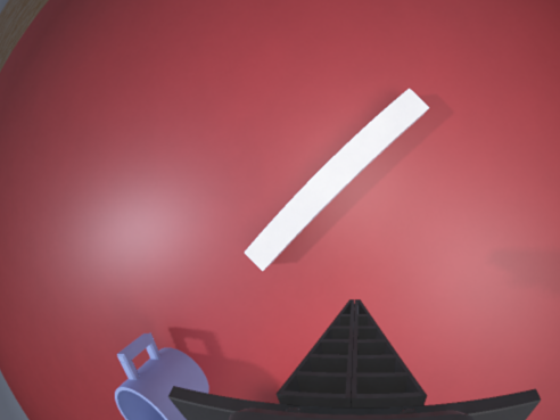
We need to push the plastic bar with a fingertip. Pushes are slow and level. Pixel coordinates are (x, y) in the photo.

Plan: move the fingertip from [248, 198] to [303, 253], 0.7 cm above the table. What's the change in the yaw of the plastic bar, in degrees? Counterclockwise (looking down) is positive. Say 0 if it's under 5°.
25
